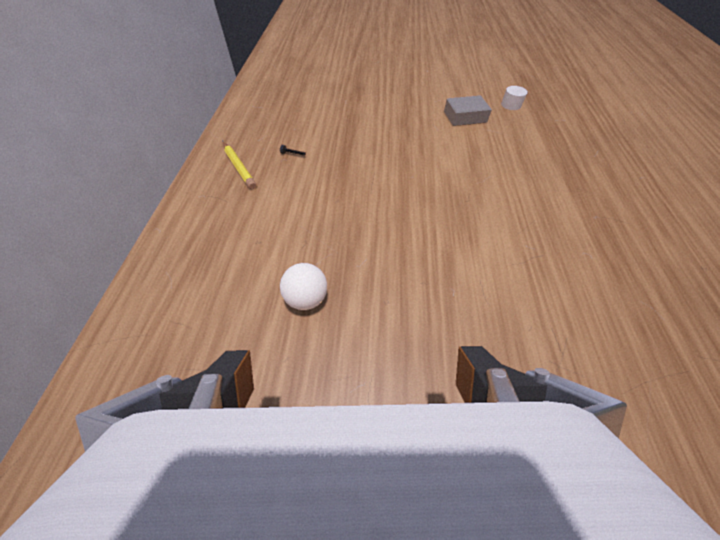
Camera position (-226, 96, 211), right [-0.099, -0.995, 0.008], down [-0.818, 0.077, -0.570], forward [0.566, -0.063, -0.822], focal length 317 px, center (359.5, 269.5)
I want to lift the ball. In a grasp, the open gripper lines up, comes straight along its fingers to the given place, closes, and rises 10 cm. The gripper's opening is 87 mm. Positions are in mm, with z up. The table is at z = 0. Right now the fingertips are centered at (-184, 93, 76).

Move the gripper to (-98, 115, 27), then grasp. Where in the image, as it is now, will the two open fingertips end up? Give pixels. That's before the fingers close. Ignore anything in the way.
(251, 272) and (375, 271)

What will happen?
It's held firmly, and lifts cleanly.

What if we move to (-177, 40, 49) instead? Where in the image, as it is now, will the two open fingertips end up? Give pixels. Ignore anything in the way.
(371, 363) and (538, 360)

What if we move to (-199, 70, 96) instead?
(300, 389) and (546, 383)

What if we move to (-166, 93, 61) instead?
(264, 342) and (438, 339)

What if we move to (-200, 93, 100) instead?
(229, 394) and (486, 389)
